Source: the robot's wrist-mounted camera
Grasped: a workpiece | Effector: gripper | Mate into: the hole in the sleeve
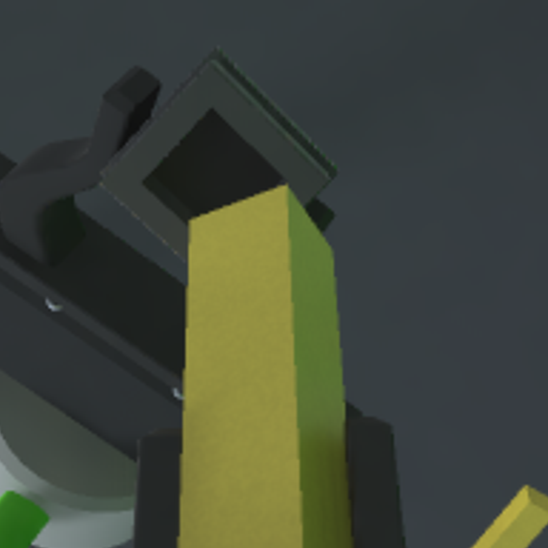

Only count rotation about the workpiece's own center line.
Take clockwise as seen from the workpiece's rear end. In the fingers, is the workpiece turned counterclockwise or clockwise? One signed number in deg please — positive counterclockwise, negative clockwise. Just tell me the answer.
24
